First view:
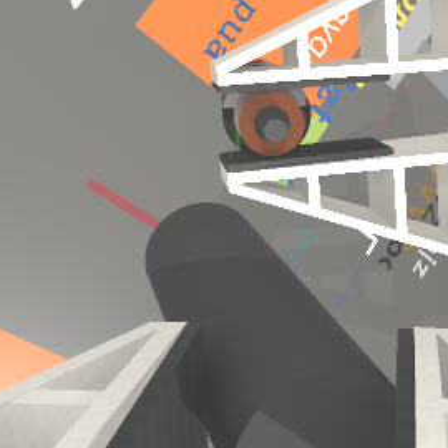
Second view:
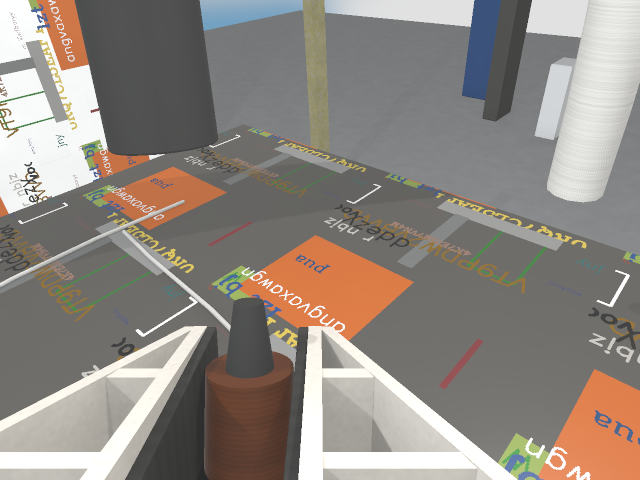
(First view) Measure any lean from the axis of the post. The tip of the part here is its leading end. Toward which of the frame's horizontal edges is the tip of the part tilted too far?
Toward the top edge
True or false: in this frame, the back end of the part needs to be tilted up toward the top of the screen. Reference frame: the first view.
True
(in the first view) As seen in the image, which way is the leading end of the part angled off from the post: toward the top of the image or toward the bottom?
top
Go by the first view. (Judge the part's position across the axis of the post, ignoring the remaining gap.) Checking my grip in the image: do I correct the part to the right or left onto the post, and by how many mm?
Right, 12.0 mm
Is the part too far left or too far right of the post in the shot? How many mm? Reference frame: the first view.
Left, 12.0 mm
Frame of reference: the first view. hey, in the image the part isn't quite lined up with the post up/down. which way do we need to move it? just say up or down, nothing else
up
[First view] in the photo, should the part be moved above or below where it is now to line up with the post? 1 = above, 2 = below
1
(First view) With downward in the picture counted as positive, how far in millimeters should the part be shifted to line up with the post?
-14.6 mm
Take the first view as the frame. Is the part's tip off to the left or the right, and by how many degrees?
The left, 12°
